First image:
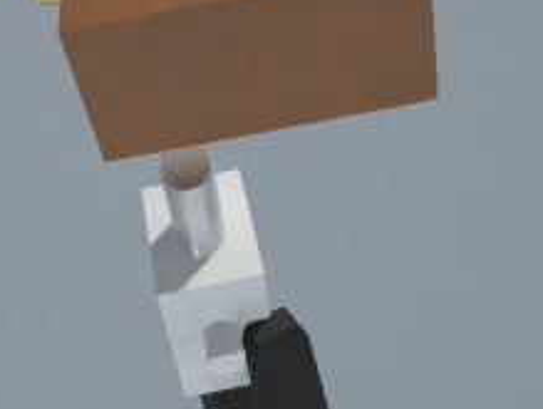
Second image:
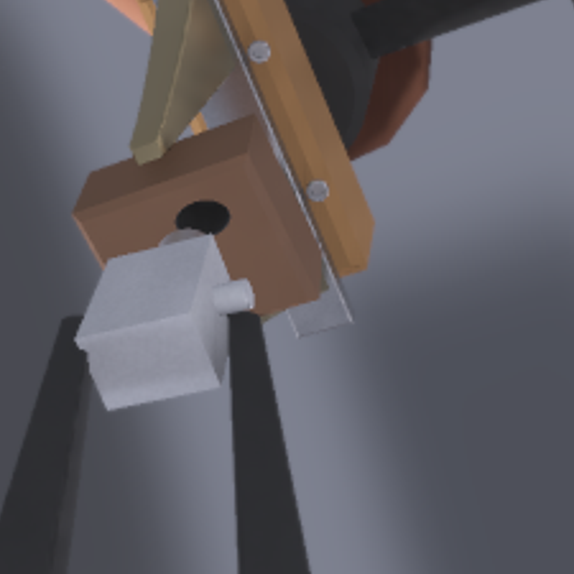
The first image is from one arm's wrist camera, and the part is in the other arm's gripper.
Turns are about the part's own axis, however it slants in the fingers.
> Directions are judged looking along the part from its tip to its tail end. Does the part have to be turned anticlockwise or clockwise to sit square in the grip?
anticlockwise
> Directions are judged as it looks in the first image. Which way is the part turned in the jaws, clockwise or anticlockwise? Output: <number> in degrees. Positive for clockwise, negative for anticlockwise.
+18
